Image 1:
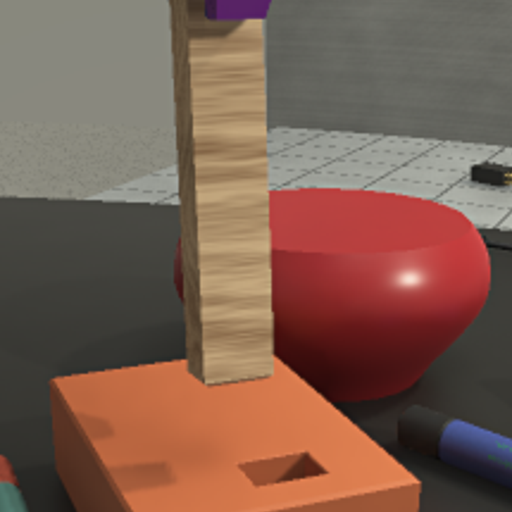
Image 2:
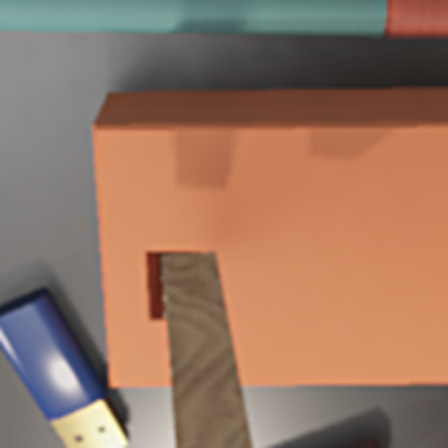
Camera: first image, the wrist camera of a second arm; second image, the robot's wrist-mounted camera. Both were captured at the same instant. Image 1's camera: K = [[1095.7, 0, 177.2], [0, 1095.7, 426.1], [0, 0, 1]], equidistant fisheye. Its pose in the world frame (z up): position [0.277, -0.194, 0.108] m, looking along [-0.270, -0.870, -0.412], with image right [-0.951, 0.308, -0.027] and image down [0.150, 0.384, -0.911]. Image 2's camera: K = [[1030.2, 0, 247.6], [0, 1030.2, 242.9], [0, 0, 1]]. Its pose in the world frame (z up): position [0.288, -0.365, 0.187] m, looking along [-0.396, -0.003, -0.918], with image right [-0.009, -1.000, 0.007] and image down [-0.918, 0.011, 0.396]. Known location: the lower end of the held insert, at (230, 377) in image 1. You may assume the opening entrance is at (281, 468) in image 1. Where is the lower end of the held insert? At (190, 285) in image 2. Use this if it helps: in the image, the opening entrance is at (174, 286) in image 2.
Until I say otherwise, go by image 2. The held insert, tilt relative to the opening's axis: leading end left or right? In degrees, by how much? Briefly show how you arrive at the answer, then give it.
Leading end at (190, 285)
30 mm back along its center line: (202, 384)
If it were straight, that would be at (180, 383)
The difference has a component of 22.4 px right
At about 7.53 px/mm, that's 22.4 / 7.53 = 3.0 mm
Its rear end leans asin(3.0 / 30) = 6° that way, so its leading end points left
So: left, 6 degrees
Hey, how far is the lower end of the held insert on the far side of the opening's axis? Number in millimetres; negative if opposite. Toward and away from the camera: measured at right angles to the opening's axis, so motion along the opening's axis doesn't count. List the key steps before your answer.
Image 2: leading end at (190, 285), opening at (174, 286)
Image 1: leading end at (230, 377), opening at (281, 468)
Let g be the gap along the axis, d the offset away from image 2's camera, and s the offset to the right in image 2
s ≈ 2.6 mm
In image 2 it looks -0.3 mm out along the axis: 0.44 g + 0.9 d - 0.01 s = -0.3
In image 1 it looks 15.2 mm out along the axis: 0.89 g + 0.12 d + 0.43 s = 15.2
Solving: g = 17.0 mm, d = -8.6 mm
So: -8.6
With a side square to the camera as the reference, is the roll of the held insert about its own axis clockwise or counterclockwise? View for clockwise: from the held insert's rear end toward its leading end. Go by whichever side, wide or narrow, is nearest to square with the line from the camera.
clockwise
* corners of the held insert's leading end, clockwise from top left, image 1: (194, 376), (251, 368), (266, 378), (207, 387)
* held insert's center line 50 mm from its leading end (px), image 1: (218, 80)
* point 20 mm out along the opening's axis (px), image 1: (282, 361)
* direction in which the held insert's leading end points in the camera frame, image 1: [0.05, 0.95, 0.32]
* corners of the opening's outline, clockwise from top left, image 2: (145, 251), (201, 250), (203, 319), (149, 320)
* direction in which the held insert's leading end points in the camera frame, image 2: [-0.11, -0.40, 0.91]
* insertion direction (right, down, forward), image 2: [-0.01, -0.40, 0.92]
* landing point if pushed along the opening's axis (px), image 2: (194, 244)
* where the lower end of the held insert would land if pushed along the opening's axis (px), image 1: (231, 466)
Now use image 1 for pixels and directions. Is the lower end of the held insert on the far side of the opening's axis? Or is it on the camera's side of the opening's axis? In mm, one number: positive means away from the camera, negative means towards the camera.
0.5
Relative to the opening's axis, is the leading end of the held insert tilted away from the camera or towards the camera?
towards
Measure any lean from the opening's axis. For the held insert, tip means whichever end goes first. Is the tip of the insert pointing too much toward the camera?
Yes
